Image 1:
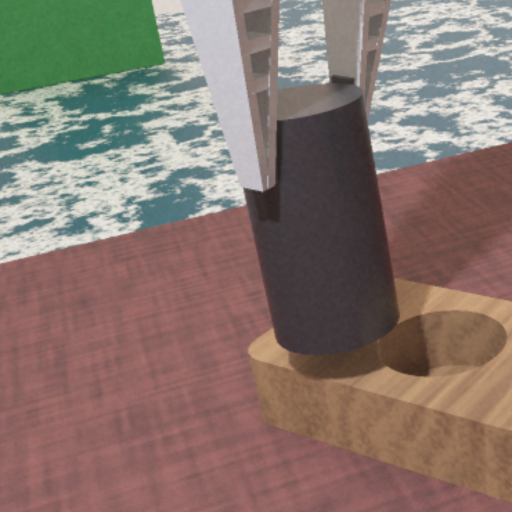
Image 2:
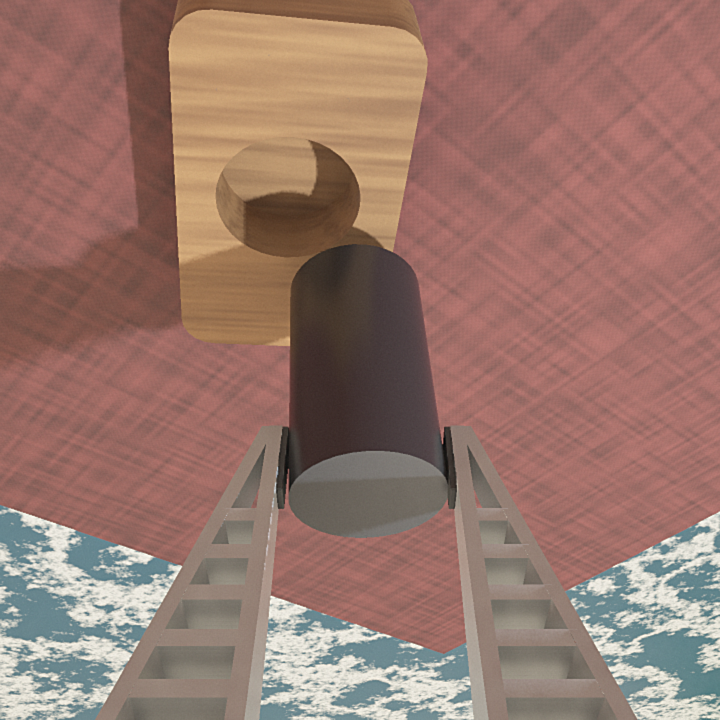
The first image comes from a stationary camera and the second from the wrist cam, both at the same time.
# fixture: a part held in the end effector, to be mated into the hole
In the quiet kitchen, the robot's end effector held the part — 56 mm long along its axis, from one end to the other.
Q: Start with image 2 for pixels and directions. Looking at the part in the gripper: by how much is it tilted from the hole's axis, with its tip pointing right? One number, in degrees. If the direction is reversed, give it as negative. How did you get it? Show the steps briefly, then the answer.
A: Tip at [354, 293]
50 mm back along its center line: [367, 473]
If it were straight, that would be at [370, 467]
The difference has a component of 3.7 px left
At about 5.2 px/mm, that's 3.7 / 5.2 = 0.7 mm
Its rear end leans asin(0.7 / 50) = 1° that way, so its tip points right
So: 1
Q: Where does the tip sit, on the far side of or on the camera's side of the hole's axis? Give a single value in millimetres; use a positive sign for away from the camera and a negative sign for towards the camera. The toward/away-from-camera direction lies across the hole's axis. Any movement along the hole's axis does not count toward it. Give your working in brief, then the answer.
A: Image 2: tip at [354, 293], hole at [288, 200]
Image 1: tip at [337, 323], hole at [441, 341]
Let g be the gap along the axis, d the offset away from image 2's camera, and s the offset to the right in image 2
s ≈ 14.0 mm
In image 2 it looks 21.2 mm out along the axis: 0.57 g + 0.82 d - 0.05 s = 21.2
In image 1 it looks 7.4 mm out along the axis: 0.87 g + 0.24 d - 0.43 s = 7.4
Solving: g = 10.0 mm, d = 19.8 mm
So: 19.8
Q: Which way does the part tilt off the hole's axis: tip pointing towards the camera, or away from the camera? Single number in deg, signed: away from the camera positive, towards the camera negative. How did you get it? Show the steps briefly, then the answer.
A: If it were straight, the part would be seen about 42° from end-on
It's seen about 44° from end-on
Its rear end leans 44 - 42 = 2° away from the camera, so its tip points towards the camera
So: -2
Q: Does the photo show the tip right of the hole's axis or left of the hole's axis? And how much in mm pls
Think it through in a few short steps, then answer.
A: Tip at [354, 293], hole at [288, 200]
Gap along the axis ≈ 9.8 mm
Pushed straight in, it lands at [352, 267]
Its miss has a component of 60.1 px right
Scale that way ≈ 4.28 px/mm
Offset = 60.1 / 4.28 = 14.0 mm
So: 14.0 mm right
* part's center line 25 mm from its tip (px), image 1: [319, 228]
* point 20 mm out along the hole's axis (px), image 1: [432, 269]
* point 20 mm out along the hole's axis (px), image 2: [289, 257]
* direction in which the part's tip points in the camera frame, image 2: [-0.06, -0.74, 0.67]
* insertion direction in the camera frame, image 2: [-0.07, -0.71, 0.70]
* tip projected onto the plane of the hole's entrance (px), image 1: [343, 358]
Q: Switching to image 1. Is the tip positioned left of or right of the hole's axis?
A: left
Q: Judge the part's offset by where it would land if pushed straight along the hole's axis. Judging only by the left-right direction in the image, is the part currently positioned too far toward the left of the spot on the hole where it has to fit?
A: Yes
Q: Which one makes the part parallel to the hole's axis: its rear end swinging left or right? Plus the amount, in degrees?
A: 1° right
